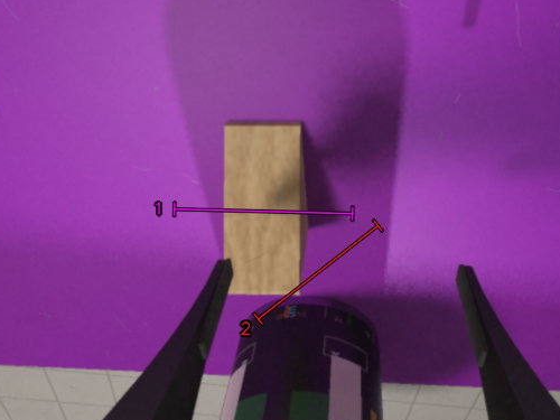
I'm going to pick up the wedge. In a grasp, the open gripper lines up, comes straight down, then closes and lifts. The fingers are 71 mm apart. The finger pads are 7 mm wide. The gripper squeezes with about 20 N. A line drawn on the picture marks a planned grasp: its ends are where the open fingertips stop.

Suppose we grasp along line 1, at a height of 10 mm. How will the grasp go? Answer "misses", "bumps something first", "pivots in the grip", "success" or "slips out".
success
